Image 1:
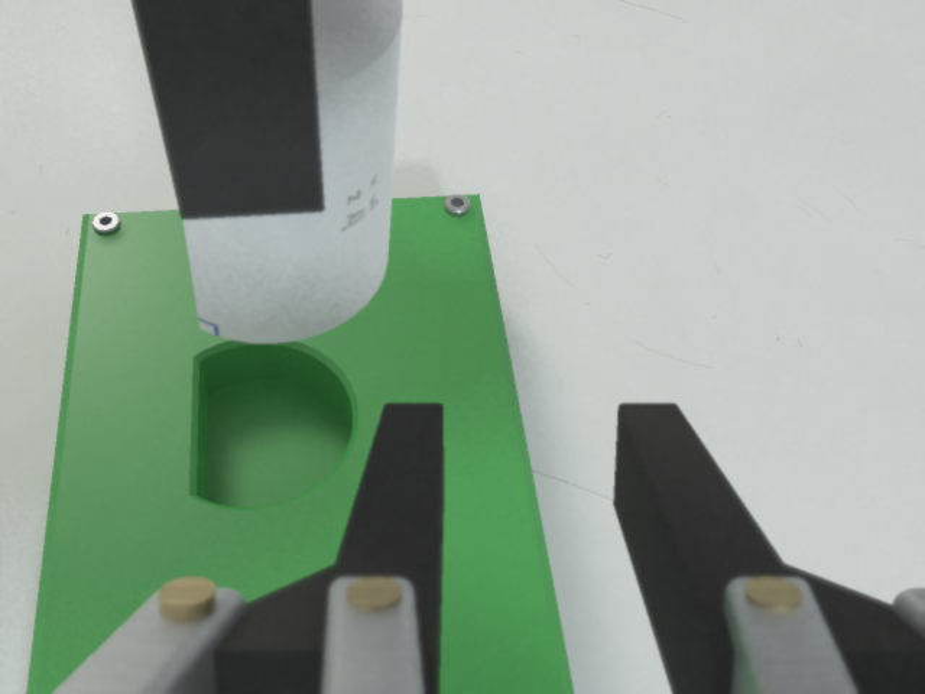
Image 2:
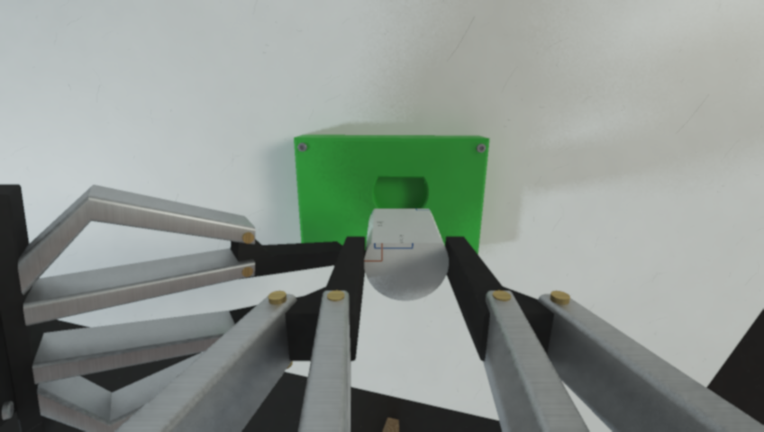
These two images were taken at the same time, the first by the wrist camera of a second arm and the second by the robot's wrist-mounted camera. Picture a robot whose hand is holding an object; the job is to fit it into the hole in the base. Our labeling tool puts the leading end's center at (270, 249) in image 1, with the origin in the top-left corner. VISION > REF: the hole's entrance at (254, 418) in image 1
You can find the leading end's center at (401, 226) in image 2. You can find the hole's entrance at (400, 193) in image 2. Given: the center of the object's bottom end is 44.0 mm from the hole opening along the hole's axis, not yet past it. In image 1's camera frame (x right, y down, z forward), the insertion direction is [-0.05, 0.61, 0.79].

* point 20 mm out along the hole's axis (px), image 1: (242, 347)
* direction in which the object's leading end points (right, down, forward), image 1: [-0.09, 0.61, 0.79]
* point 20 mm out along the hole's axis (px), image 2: (402, 201)
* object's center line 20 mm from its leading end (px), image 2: (403, 243)
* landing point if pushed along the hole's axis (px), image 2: (397, 203)
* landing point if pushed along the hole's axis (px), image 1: (292, 423)

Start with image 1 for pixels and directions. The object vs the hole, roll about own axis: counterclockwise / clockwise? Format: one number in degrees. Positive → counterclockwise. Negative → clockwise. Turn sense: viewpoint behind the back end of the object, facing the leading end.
0.3

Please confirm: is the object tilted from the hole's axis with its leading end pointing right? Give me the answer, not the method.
no

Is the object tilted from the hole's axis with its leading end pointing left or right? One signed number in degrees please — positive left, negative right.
2.2

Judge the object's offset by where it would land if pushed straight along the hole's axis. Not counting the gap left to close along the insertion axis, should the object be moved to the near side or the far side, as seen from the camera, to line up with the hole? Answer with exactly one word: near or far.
far
